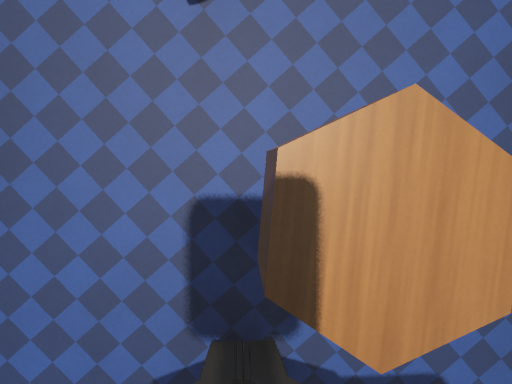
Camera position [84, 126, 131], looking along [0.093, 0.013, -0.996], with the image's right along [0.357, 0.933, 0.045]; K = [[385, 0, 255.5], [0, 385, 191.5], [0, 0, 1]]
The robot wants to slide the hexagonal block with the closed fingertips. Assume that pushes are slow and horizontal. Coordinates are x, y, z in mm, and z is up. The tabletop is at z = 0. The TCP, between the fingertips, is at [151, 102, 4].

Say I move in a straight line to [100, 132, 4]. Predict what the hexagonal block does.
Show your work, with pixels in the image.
The push goes from [243, 369] to [273, 200].
In the image, it goes mostly up.
The center of mass is at [372, 221]. Projected to the push's height, it's at [357, 214].
The push's line passes left of the center of mass.
Pushing up, left of the center of mass, turns it clockwise.
Answer: It slides, and turns clockwise by about 35° (seen from above).

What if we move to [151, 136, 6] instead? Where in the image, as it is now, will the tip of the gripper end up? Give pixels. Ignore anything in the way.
[336, 335]
